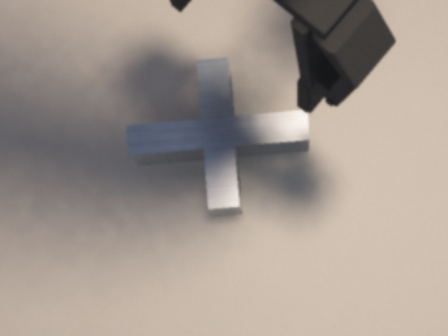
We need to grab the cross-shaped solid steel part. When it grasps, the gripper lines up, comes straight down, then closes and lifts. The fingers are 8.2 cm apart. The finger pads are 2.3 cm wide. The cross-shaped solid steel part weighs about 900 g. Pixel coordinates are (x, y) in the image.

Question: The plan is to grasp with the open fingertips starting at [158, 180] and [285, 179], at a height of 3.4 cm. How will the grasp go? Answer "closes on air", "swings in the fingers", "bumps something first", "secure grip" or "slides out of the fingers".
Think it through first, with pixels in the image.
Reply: Way in: clear.
Between the pads: nothing. They close 0.6 cm short of it.
Answer: closes on air
